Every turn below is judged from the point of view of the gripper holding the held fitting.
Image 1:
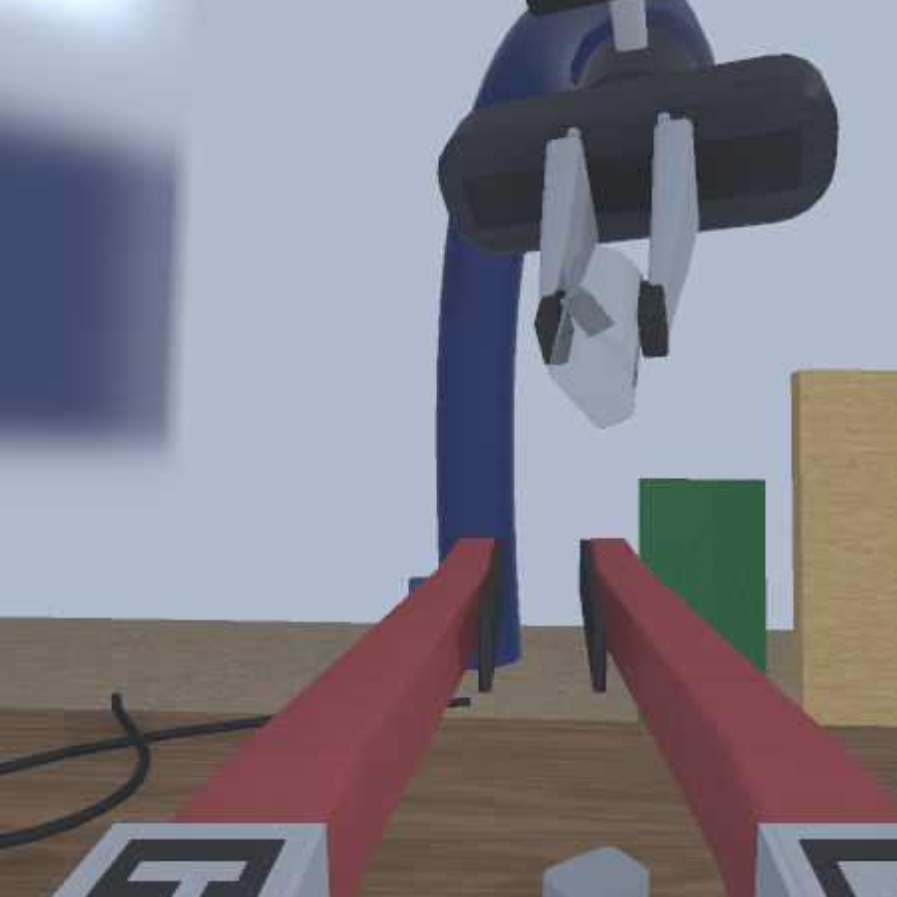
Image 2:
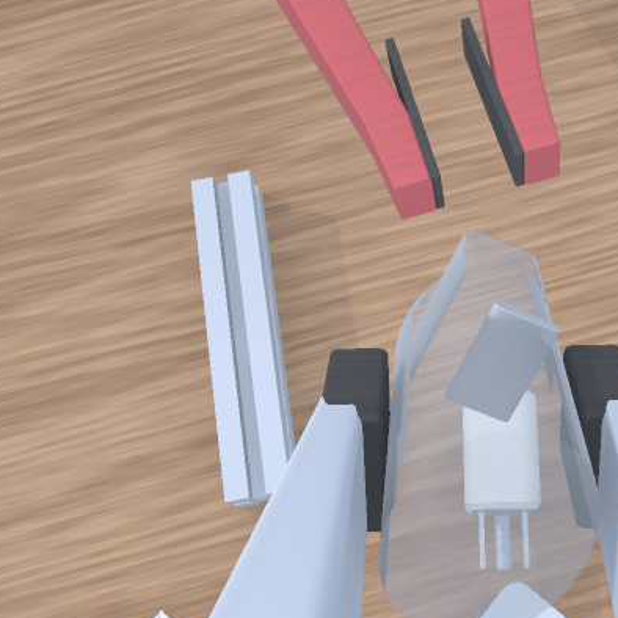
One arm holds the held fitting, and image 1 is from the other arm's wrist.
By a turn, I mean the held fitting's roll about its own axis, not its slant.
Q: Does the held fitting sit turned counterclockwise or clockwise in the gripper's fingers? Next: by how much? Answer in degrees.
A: 26 degrees clockwise

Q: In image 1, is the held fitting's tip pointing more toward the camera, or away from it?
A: Toward

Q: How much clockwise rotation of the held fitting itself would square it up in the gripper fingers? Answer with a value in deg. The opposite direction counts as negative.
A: -26
